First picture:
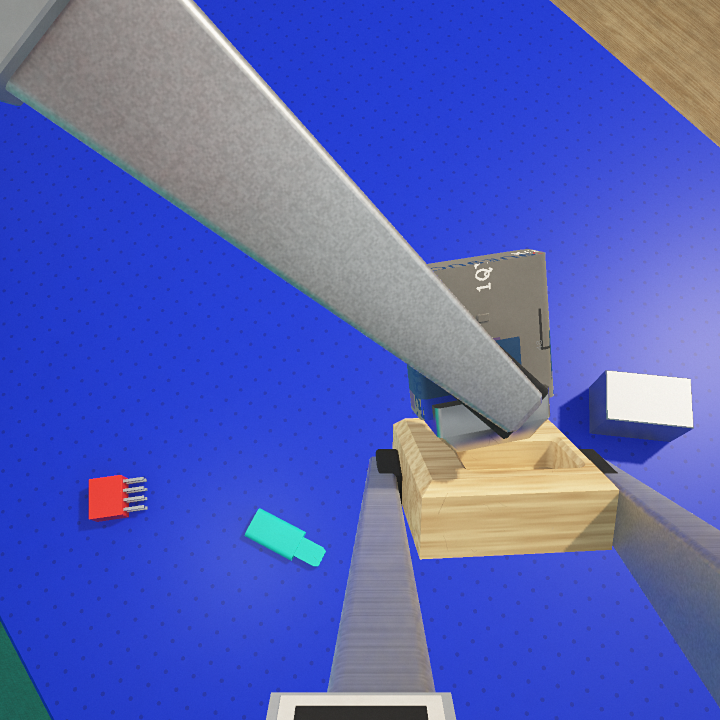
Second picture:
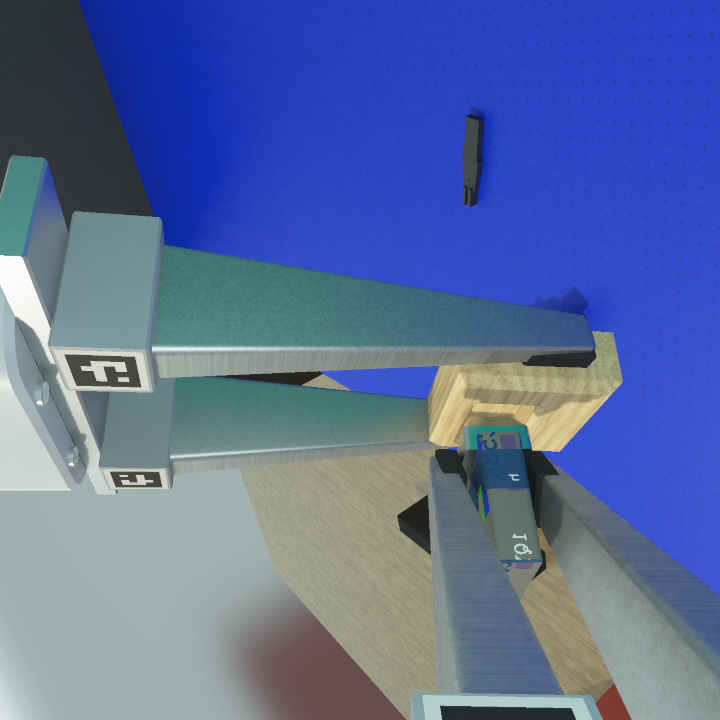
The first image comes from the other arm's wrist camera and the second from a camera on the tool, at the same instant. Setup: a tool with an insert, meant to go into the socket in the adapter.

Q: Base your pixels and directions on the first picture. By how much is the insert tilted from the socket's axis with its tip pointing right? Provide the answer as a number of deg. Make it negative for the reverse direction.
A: 8

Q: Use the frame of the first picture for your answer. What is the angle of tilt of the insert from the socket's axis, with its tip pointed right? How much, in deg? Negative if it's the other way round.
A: 8

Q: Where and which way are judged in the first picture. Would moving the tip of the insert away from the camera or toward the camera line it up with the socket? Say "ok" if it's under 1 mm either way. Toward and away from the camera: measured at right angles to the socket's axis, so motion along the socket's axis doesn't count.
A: Away

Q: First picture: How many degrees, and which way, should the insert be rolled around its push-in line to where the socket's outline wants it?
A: 5° clockwise.

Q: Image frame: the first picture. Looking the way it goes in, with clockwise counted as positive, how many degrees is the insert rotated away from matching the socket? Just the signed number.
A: -5

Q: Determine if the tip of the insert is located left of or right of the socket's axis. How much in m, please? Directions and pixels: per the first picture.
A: 0.006 m left

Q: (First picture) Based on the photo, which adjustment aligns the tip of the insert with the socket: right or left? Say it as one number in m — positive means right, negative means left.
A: 0.006

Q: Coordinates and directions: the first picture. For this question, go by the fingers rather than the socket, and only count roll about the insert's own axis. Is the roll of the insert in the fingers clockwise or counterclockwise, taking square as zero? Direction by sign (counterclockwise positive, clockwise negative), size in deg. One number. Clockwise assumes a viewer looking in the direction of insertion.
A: 0
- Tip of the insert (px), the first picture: (484, 436)
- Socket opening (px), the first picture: (514, 452)
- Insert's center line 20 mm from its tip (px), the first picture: (476, 342)
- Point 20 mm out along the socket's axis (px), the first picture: (521, 363)
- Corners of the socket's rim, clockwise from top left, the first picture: (451, 439), (554, 436), (582, 465), (469, 469)
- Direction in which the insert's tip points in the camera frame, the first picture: [0.13, 0.96, 0.27]
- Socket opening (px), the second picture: (495, 426)
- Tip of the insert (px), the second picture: (485, 434)
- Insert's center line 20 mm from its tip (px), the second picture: (497, 511)
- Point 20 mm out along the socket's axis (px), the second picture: (502, 502)
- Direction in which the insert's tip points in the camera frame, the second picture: [-0.01, -0.80, 0.60]
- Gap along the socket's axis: 0.006 m
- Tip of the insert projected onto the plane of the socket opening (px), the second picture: (483, 411)
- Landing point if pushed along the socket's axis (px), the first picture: (482, 463)

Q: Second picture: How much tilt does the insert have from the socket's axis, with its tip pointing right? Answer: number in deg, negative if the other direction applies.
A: -3

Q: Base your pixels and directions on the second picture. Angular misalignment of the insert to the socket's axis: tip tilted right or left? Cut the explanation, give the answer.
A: Left

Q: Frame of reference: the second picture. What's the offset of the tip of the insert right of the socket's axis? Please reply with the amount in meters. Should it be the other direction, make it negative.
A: -0.003
